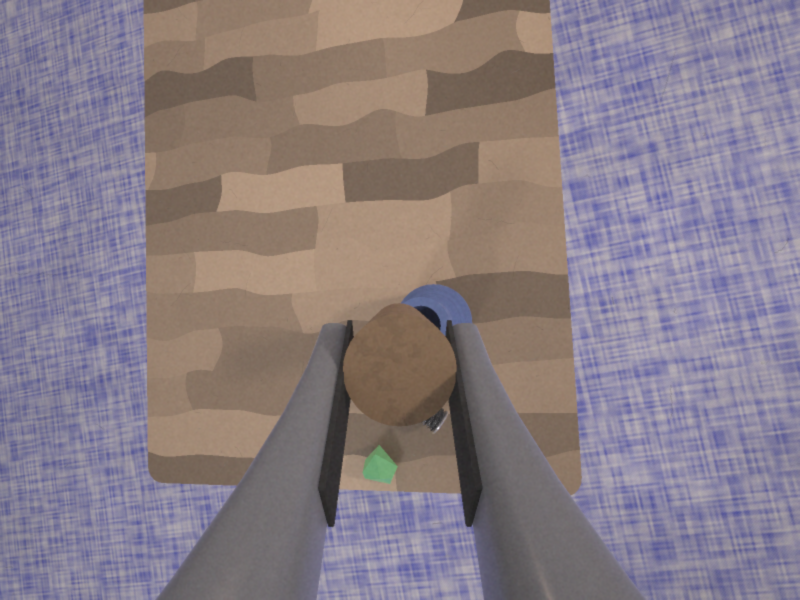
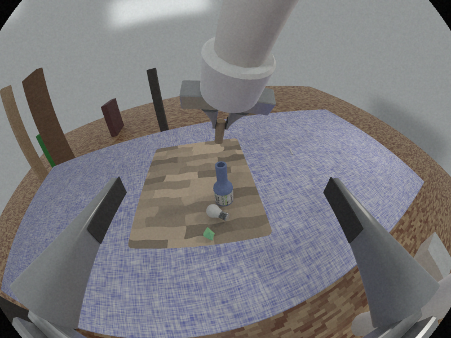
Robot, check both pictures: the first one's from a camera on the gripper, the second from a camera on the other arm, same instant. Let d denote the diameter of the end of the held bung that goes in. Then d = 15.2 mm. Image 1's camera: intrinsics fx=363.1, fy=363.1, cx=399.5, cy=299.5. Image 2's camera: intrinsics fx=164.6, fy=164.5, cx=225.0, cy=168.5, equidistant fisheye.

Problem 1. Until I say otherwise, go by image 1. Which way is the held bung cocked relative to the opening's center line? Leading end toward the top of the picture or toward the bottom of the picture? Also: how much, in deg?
up, 5°
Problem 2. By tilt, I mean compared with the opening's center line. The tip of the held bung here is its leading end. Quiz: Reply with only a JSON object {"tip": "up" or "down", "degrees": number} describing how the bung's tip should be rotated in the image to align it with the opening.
{"tip": "down", "degrees": 5}
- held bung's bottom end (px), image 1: (398, 331)
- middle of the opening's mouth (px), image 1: (420, 325)
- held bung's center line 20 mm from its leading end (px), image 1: (399, 344)
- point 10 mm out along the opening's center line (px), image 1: (417, 326)
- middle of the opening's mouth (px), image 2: (220, 164)
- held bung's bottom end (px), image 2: (218, 141)
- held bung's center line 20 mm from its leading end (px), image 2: (219, 132)
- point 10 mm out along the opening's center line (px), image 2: (220, 160)
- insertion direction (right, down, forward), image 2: [0.06, 0.77, 0.63]
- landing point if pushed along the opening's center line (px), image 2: (220, 164)
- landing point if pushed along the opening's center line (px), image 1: (420, 325)
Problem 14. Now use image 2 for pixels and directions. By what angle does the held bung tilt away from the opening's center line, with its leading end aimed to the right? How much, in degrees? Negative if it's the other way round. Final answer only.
-10
